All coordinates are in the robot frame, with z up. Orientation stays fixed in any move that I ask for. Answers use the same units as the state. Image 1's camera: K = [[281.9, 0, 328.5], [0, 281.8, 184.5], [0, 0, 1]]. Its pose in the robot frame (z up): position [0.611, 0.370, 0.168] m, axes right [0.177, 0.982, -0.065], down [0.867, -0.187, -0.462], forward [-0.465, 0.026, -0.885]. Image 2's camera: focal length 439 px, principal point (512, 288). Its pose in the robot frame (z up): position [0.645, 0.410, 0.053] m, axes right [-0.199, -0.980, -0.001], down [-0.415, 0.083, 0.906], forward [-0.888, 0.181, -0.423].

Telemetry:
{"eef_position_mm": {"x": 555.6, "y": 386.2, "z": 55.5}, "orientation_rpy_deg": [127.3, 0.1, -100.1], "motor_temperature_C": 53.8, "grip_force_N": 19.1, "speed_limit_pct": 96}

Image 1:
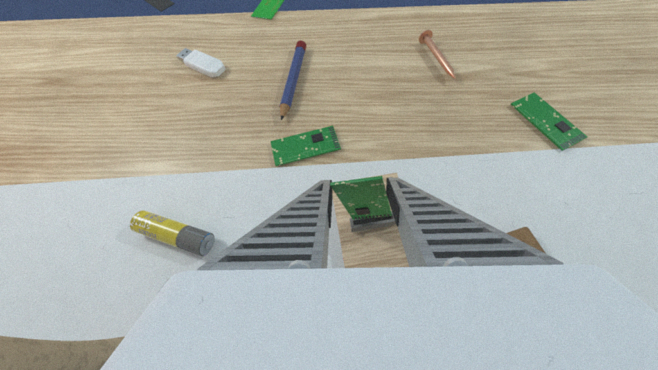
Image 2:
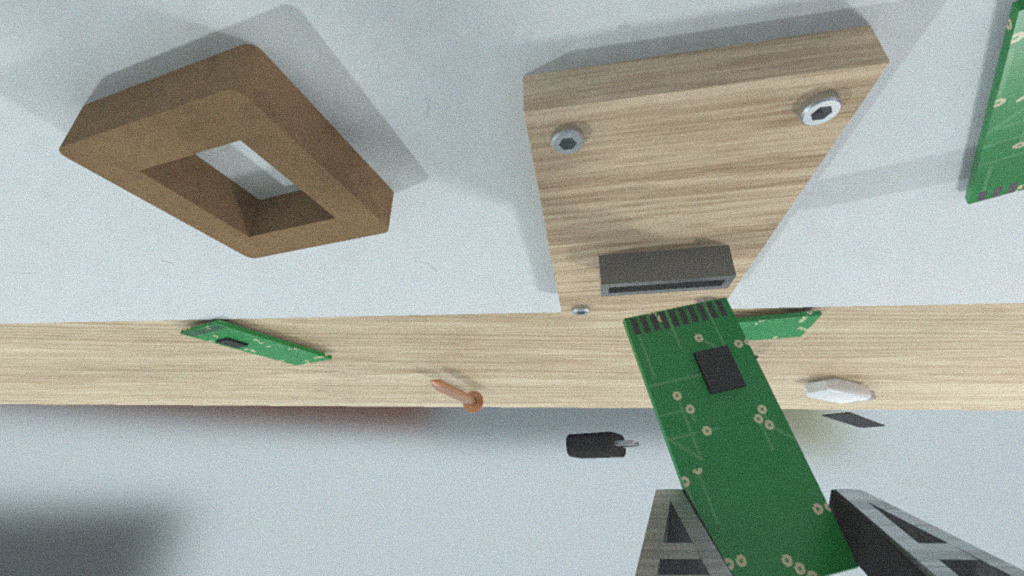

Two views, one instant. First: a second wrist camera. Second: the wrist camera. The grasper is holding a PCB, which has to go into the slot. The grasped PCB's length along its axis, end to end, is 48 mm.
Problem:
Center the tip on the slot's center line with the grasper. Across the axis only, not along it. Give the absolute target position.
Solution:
{"x": 555.7, "y": 387.2, "z": 55.5}

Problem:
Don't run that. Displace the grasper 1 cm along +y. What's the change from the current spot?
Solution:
{"x": 0.0, "y": 10.0, "z": 0.0}
